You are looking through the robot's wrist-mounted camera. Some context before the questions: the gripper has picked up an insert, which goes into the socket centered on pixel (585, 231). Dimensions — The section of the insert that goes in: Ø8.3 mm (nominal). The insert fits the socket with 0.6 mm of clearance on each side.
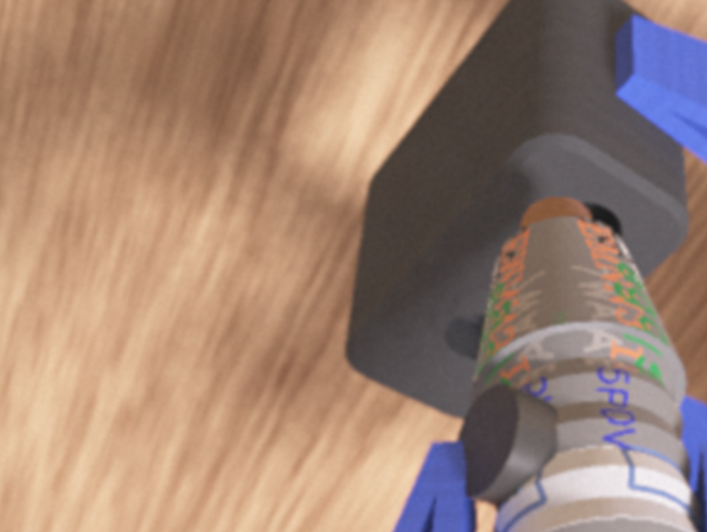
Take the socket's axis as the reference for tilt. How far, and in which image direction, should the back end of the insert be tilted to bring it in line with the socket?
6° to the left

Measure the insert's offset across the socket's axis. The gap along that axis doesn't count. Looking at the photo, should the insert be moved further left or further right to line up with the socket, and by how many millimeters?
Further right, 4 mm

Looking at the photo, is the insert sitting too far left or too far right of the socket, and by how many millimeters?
Too far left, 4 mm

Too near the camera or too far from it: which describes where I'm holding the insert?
Too near the camera.

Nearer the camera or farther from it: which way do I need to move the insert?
Farther from it.
